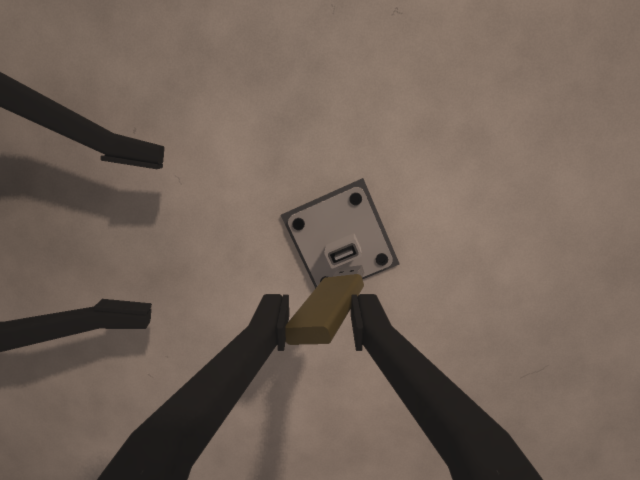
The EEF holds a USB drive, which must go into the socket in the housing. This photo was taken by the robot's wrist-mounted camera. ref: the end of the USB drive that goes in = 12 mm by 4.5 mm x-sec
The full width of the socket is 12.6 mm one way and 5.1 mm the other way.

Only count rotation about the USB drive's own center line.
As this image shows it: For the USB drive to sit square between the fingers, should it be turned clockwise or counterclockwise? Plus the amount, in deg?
18 degrees clockwise
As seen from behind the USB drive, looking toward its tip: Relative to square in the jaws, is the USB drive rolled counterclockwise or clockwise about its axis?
Counterclockwise
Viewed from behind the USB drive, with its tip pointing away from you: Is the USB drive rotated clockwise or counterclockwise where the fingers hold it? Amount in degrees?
18 degrees counterclockwise
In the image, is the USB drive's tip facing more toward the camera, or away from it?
Away
